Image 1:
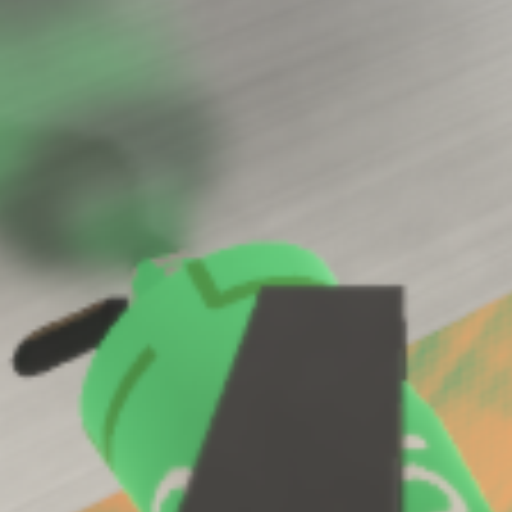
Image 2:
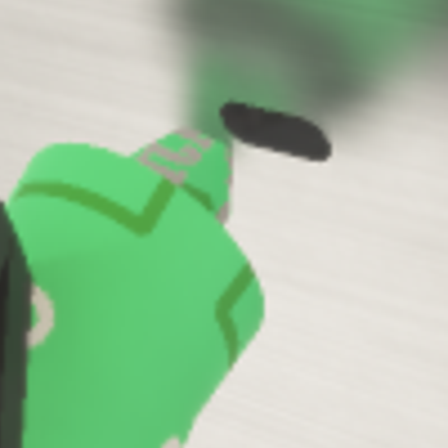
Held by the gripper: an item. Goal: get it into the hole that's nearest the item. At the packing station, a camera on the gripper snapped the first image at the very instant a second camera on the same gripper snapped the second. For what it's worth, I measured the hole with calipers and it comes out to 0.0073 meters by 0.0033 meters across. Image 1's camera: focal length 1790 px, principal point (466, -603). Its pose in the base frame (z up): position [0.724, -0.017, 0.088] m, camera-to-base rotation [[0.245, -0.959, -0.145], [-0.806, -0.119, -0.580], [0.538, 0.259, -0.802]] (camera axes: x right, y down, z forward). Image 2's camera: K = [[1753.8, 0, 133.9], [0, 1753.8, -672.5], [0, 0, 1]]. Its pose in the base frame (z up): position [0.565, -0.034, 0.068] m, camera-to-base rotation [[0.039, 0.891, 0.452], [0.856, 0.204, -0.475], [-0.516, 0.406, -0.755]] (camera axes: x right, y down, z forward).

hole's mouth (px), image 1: (74, 336)
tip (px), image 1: (161, 267)
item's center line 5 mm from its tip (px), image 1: (196, 325)
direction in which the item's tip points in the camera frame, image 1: [-0.54, -0.26, 0.80]
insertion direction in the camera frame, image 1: [-0.54, -0.26, 0.80]
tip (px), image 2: (205, 144)
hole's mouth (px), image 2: (274, 131)
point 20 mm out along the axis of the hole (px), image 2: (86, 442)
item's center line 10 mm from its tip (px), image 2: (116, 282)
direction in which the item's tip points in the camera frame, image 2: [0.52, -0.41, 0.75]
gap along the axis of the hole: 0.2 mm
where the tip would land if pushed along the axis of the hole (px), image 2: (206, 142)
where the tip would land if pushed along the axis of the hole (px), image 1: (159, 266)
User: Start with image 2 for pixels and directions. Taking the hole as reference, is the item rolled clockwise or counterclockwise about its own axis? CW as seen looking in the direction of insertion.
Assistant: clockwise
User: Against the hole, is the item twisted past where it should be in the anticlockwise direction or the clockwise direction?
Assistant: clockwise
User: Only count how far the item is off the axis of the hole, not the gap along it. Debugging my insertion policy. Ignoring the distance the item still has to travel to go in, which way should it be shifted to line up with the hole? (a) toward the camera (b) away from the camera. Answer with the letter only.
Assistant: a
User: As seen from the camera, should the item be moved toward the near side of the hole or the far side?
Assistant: near
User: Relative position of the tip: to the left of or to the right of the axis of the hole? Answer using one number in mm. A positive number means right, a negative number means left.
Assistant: -2.9
